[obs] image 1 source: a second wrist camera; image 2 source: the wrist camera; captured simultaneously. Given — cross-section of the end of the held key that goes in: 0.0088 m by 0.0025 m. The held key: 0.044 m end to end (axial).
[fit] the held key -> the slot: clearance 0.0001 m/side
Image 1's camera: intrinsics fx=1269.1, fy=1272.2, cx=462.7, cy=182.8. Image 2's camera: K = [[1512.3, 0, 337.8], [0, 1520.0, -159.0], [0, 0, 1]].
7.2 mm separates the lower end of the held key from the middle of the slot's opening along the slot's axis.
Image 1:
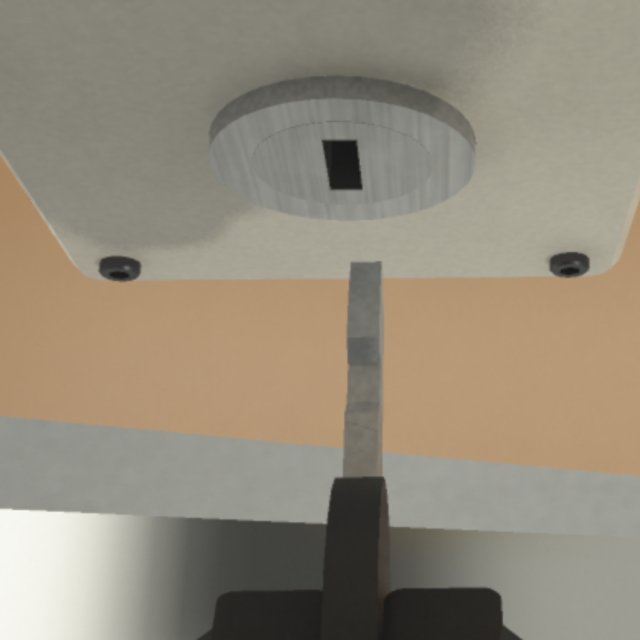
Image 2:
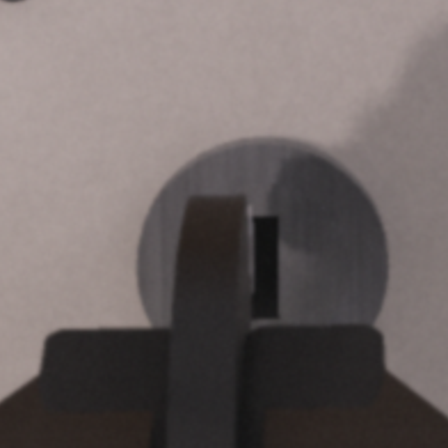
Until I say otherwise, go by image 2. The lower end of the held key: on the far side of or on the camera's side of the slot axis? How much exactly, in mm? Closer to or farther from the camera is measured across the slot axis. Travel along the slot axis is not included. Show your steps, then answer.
Image 2: leading end at (237, 247), slot at (262, 268)
Image 1: leading end at (367, 267), slot at (343, 165)
Let g be the gap along the axis, d the offset away from image 2's camera, and s the offset to the right in image 2
s ≈ -2.3 mm
In image 2 it looks -1.5 mm out along the axis: 0.35 g + 0.94 d + 0.02 s = -1.5
In image 1 it looks 8.4 mm out along the axis: 0.89 g - 0.45 d - 0.01 s = 8.4
Solving: g = 7.3 mm, d = -4.3 mm
Answer: camera's side, 4.3 mm
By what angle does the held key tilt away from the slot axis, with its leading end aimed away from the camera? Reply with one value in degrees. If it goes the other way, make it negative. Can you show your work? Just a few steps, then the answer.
Leading end at (237, 247)
30 mm back along its center line: (216, 419)
If it were straight, that would be at (216, 419)
The difference has a component of 0.0 px away from the camera
At about 15.83 px/mm, that's 0.0 / 15.83 = 0.0 mm
Its back end leans asin(0.0 / 30) = 0° that way
Answer: 0
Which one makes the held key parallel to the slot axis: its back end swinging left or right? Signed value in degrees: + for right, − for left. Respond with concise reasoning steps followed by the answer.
Leading end at (237, 247)
30 mm back along its center line: (216, 419)
If it were straight, that would be at (216, 419)
The difference has a component of 0.0 px left
At about 16.34 px/mm, that's 0.0 / 16.34 = 0.0 mm
Its back end leans asin(0.0 / 30) = 0° that way
Answer: 0
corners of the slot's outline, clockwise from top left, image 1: (321, 139), (357, 138), (363, 189), (330, 189)
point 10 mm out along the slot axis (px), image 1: (339, 279)
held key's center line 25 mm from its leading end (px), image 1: (361, 581)
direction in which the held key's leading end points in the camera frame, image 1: [-0.02, -0.90, 0.44]
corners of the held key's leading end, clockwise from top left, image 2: (221, 231), (252, 230), (252, 262), (221, 263)
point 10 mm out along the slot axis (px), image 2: (259, 314)
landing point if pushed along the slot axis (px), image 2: (240, 217)
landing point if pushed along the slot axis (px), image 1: (368, 189)
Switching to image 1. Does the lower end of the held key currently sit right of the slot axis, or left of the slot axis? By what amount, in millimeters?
right, 2.2 mm
